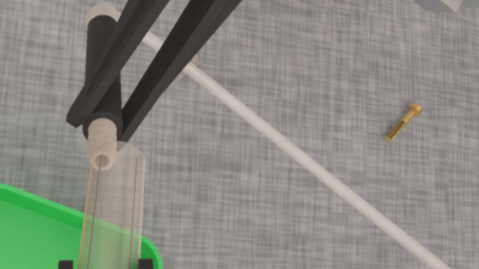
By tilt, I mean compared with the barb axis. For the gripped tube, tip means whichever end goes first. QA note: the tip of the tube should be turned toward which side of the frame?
Left
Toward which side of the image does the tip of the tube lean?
Right
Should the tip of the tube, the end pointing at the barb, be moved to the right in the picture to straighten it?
No
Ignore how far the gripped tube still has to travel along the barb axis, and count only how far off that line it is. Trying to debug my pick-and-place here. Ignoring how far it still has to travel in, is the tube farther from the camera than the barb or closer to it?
Closer
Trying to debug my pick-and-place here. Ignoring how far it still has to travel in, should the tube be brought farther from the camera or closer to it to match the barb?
Farther
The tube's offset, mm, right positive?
3.3 mm
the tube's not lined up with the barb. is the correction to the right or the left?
to the left
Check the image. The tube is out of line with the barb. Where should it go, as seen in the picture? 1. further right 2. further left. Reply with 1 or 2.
2
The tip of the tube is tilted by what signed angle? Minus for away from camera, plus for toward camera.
+9°
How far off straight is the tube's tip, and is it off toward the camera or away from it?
9°, toward the camera
